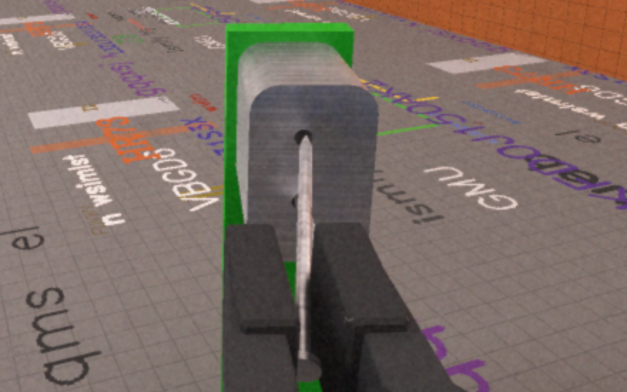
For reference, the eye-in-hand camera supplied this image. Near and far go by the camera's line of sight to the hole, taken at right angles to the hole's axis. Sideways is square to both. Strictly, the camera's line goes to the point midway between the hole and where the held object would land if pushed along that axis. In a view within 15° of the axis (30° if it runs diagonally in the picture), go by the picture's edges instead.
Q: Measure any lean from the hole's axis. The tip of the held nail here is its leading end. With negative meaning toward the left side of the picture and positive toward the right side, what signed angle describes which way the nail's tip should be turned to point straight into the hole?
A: -14.7°
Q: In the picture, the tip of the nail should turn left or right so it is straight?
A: left
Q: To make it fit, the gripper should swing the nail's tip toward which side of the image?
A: Left
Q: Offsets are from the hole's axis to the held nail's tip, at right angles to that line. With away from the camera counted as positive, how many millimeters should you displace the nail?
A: 1.1 mm
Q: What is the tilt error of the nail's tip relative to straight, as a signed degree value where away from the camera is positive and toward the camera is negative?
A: -11.8°
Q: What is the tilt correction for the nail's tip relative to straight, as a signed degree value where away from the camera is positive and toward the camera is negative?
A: +11.8°
